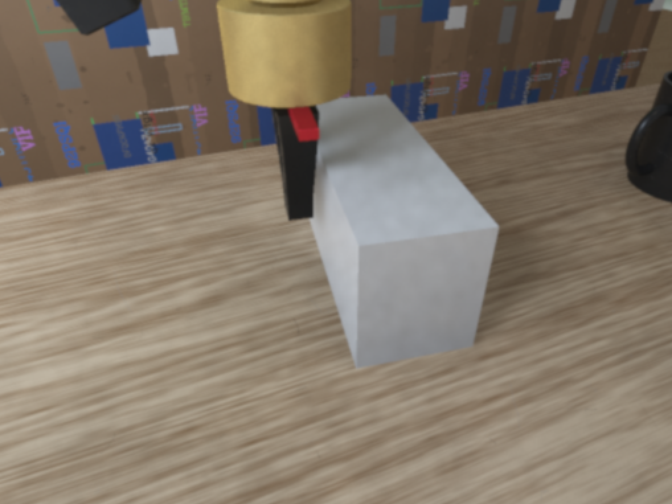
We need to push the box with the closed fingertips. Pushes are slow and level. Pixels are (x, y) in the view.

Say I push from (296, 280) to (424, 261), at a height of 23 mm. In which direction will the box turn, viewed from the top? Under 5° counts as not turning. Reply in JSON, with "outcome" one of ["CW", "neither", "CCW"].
{"outcome": "CCW"}
